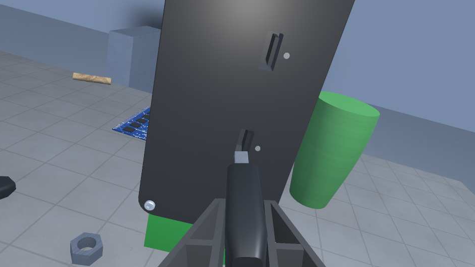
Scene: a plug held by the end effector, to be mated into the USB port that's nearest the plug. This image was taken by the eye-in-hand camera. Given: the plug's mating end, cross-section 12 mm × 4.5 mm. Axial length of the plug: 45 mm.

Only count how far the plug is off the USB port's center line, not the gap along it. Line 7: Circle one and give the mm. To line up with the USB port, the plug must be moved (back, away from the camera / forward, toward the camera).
Forward, toward the camera, 3 mm

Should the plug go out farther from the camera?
No

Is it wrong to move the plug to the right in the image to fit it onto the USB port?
No

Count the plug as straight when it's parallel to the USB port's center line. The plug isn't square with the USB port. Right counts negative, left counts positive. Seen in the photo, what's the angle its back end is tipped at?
-3.1°

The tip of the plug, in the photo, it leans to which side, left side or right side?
left

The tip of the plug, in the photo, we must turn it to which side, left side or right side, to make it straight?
right

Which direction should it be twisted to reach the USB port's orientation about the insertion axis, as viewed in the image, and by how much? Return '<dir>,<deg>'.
clockwise,13.6

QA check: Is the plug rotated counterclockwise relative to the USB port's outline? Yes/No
Yes
